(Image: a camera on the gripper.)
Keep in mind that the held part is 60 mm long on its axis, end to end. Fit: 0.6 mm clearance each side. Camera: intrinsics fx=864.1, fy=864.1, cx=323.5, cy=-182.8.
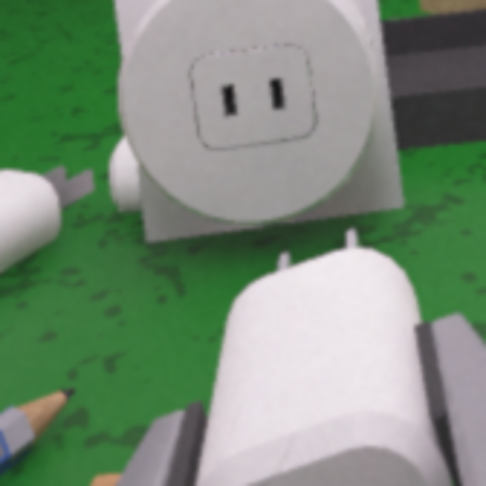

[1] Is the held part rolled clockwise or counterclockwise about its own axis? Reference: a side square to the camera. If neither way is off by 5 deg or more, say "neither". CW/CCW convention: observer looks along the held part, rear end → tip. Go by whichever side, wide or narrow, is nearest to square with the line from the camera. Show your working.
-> Across its tip, its midline runs from (286, 270) to (360, 244)
Square to the camera, that would run from (283, 257) to (362, 257)
So it's rolled about 19° counterclockwise
=> counterclockwise
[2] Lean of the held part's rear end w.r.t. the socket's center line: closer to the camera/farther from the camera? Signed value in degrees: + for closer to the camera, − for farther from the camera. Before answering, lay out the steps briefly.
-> Tip at (323, 257)
50 mm back along its center line: (322, 464)
If it were straight, that would be at (325, 462)
The difference has a component of 2.9 px farther from the camera
At about 8.18 px/mm, that's 2.9 / 8.18 = 0.4 mm
Its rear end leans asin(0.4 / 50) = 0° that way
=> 0
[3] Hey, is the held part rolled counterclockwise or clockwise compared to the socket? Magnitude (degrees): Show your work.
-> Across its tip, its midline runs from (286, 270) to (360, 244)
Matched to the socket, that would run from (284, 262) to (362, 252)
So it's rolled about 12° counterclockwise
=> counterclockwise, 12 deg
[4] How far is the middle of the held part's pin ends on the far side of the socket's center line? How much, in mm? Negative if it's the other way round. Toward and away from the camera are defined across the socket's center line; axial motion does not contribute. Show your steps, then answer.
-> Tip at (323, 257), socket at (253, 97)
Gap along the axis ≈ 70.9 mm
Pushed straight in, it lands at (321, 122)
Its miss has a component of 17.8 px farther from the camera
Scale that way ≈ 3.81 px/mm
Offset = 17.8 / 3.81 = 4.7 mm
=> 4.7
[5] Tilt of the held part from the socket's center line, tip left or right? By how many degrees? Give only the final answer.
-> 0 deg
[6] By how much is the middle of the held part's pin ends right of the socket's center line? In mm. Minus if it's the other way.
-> 18.5
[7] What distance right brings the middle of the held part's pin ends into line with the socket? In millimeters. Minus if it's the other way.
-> -18.5
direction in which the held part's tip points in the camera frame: [0.00, 0.00, 1.00]
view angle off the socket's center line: 18 deg
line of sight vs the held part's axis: 27 deg
